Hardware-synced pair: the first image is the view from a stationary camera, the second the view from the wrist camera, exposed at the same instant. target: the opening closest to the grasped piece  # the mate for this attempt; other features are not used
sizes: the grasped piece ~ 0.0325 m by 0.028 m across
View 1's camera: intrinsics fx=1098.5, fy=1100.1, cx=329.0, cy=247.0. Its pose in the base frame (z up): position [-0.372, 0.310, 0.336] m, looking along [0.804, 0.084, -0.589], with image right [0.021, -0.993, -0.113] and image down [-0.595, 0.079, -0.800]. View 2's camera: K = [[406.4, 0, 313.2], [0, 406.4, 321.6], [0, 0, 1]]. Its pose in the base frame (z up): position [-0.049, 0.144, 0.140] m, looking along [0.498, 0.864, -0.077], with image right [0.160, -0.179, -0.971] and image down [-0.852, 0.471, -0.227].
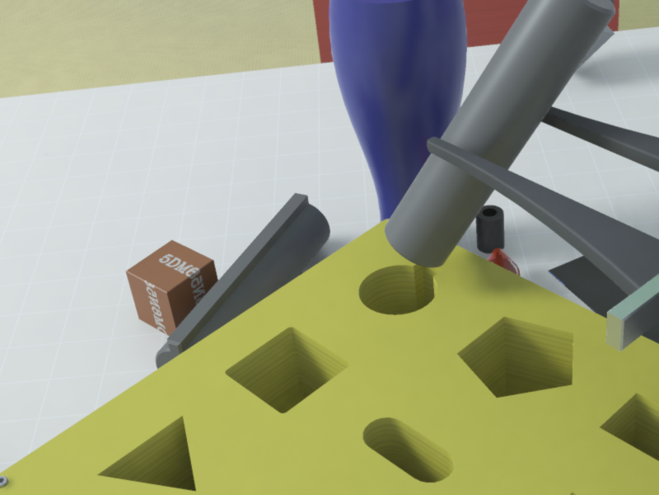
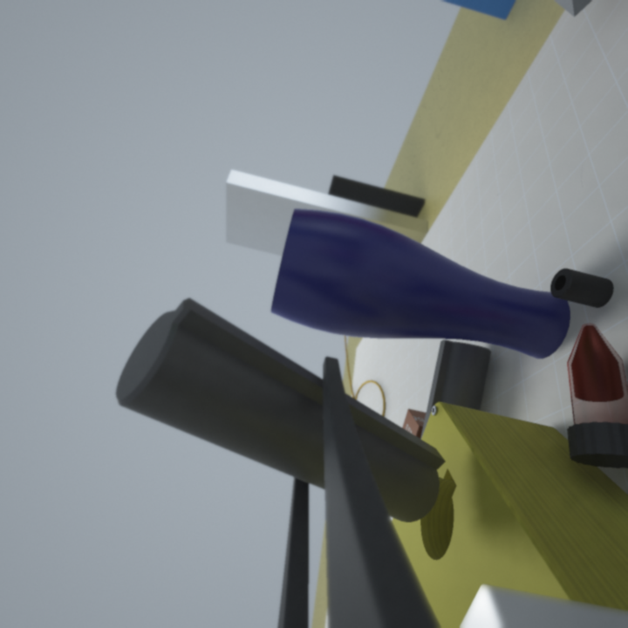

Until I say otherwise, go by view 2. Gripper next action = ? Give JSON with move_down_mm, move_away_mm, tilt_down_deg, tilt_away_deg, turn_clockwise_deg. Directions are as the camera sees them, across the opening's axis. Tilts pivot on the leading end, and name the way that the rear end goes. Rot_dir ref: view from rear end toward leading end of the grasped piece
{"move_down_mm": 9.8, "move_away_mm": 6.3, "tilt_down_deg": 8, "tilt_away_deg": 33, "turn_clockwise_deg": -3}
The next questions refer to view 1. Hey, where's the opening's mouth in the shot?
(397, 289)
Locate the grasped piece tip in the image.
(413, 246)
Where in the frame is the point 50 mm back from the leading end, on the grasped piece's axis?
(478, 147)
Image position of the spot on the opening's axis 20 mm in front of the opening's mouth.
(394, 249)
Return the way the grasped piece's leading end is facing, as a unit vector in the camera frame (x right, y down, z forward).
[-0.45, 0.74, 0.49]
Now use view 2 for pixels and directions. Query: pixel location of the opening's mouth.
(435, 516)
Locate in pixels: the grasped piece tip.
(410, 486)
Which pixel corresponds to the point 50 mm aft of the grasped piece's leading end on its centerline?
(327, 445)
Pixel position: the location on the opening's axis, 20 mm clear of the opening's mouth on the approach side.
(390, 507)
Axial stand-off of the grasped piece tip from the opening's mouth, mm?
14.6 mm
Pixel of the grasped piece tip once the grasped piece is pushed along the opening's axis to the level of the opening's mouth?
(444, 493)
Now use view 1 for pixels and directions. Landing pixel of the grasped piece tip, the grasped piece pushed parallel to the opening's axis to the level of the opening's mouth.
(416, 274)
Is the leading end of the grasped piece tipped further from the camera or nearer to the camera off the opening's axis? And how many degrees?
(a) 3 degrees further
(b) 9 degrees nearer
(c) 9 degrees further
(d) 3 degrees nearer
d
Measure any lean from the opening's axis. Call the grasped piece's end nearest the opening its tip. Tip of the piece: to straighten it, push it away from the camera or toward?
Away
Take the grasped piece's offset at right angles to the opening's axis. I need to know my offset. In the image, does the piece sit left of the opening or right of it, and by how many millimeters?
Right of it, 7.9 mm
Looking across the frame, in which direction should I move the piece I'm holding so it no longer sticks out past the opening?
To the left.
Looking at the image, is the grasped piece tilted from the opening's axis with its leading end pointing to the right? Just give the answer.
No
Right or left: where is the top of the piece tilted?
right
